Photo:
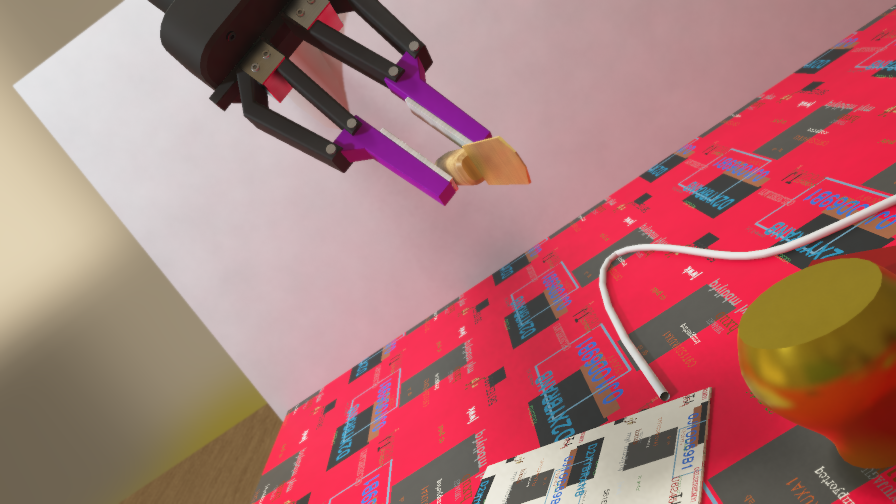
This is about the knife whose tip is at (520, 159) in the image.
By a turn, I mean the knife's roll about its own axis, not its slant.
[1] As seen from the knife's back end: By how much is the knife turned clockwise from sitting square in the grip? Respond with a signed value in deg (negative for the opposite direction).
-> -15
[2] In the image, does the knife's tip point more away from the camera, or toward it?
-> Toward
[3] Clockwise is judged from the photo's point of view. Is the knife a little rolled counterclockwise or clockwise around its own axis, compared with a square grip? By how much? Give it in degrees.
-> 15° clockwise
